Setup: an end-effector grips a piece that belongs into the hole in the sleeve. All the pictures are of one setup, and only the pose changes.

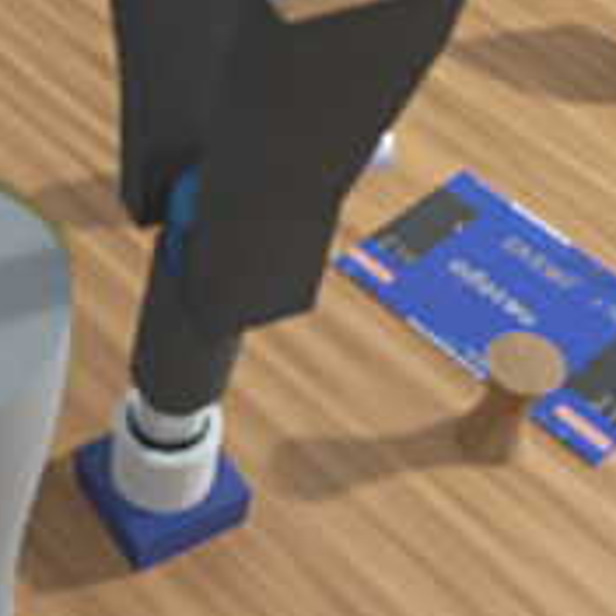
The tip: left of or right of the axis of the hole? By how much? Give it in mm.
0.1 mm left

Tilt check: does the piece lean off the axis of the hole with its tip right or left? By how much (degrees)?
5° left

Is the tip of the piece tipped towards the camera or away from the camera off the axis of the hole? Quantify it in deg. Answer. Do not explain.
2° away

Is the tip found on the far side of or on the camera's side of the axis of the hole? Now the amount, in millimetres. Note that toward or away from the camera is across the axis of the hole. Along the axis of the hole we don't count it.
0.2 mm to the far side

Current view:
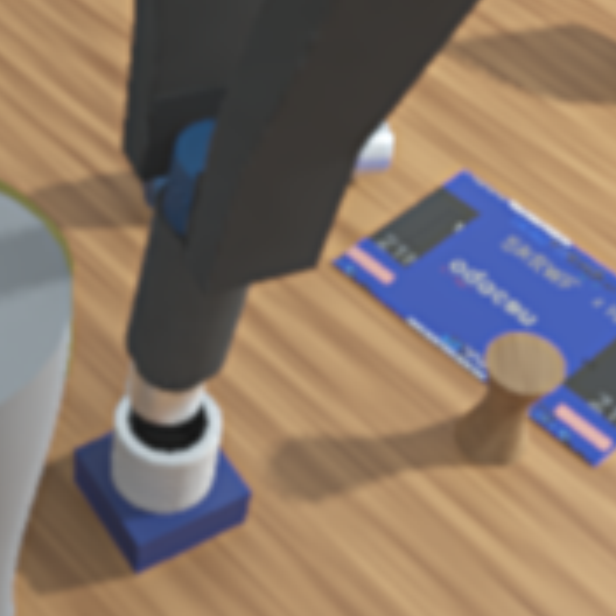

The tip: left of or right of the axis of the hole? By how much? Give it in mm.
1.8 mm left

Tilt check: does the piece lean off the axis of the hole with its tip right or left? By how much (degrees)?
6° left

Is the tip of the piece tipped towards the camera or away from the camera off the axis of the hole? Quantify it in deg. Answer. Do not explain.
3° towards

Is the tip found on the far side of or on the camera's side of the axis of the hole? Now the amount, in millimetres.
0.9 mm to the camera's side

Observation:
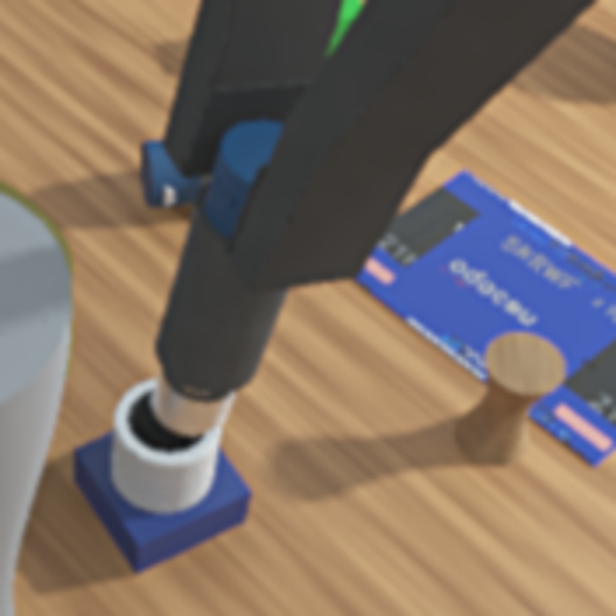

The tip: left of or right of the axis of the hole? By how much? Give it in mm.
4.0 mm right

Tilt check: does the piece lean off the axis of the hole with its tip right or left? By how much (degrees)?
7° left

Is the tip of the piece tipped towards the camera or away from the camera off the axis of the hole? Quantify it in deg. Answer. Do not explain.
5° towards

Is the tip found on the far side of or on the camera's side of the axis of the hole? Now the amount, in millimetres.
5.2 mm to the camera's side

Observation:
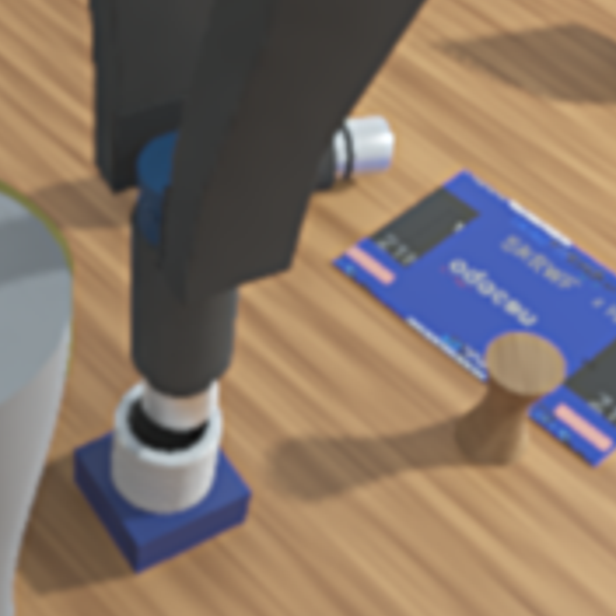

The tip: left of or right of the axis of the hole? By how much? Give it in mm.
1.8 mm right

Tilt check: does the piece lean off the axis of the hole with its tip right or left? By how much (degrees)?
3° right

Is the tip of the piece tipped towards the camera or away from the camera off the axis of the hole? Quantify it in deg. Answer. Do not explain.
2° towards

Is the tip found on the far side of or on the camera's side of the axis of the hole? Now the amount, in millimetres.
1.0 mm to the far side

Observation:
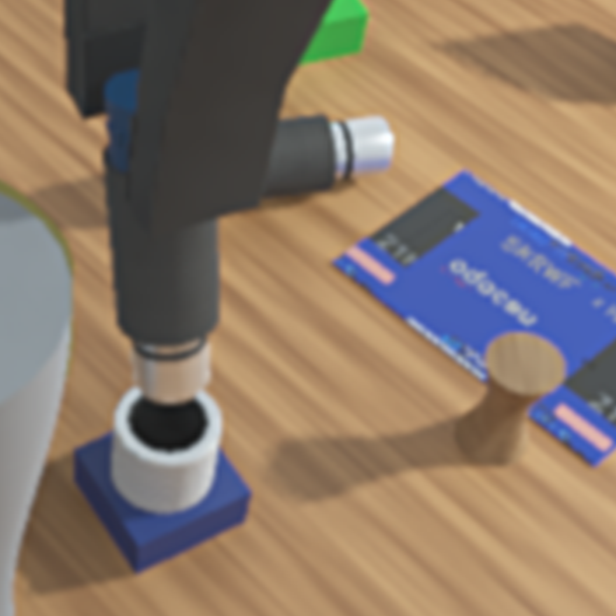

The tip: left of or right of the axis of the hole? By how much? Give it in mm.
0.3 mm left

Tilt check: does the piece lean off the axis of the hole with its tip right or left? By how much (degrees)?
8° right

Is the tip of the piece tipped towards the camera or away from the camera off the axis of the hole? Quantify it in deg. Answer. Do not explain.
13° towards

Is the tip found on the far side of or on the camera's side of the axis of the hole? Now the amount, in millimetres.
0.7 mm to the far side
